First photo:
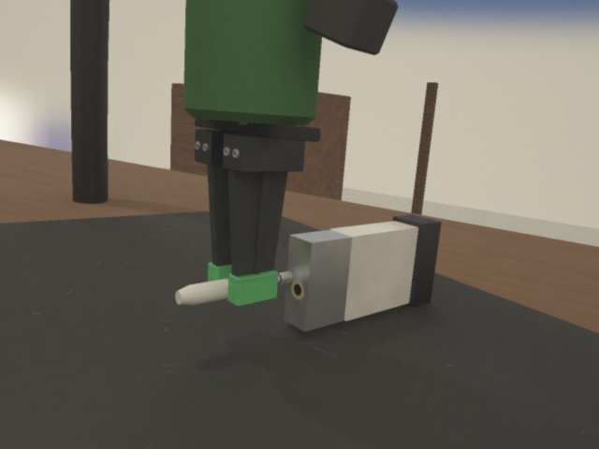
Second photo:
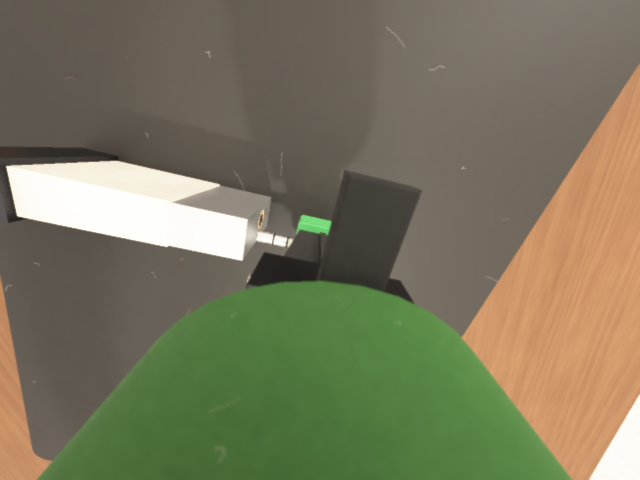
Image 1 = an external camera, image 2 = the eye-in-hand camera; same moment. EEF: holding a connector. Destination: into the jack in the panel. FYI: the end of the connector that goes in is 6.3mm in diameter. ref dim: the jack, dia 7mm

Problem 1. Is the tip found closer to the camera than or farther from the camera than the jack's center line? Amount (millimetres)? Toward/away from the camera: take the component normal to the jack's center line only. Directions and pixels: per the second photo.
closer, 3.1 mm
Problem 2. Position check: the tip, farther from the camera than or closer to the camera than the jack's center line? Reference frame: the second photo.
closer
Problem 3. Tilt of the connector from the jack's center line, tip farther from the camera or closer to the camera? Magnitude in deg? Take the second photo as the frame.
0°
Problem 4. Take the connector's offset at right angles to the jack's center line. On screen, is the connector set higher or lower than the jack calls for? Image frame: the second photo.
lower
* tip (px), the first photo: (290, 276)
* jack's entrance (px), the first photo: (297, 289)
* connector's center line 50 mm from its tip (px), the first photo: (216, 290)
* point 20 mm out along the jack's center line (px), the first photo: (269, 295)
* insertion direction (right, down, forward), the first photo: [0.77, -0.08, 0.63]
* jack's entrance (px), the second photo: (261, 219)
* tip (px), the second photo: (256, 235)
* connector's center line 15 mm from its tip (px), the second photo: (283, 241)
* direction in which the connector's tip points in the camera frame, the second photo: [-0.97, -0.21, -0.08]
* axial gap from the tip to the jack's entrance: 0.1 mm
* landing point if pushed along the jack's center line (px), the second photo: (256, 235)
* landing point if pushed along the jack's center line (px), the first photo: (290, 276)
